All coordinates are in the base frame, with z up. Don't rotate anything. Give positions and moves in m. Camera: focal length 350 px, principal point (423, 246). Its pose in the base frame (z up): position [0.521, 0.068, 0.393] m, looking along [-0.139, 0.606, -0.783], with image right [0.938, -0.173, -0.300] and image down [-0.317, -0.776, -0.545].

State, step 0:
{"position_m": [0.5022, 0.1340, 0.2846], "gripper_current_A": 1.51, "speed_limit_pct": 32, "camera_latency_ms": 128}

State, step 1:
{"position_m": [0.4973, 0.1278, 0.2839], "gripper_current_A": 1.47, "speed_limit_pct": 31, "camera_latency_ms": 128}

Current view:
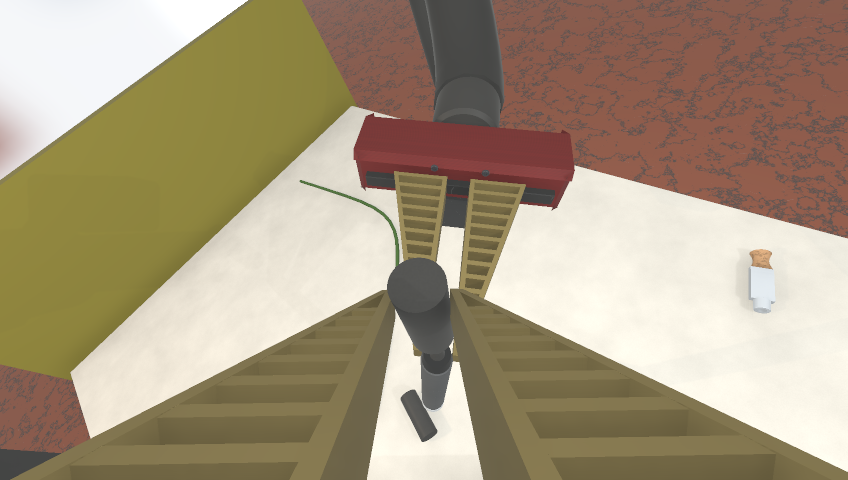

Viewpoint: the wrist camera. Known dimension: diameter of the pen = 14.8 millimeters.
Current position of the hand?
[0.4973, 0.1278, 0.2839]
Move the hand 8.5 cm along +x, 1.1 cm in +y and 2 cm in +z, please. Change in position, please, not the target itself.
[0.0850, 0.0110, 0.0200]
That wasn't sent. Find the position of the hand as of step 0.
[0.5022, 0.1340, 0.2846]
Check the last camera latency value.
128 ms
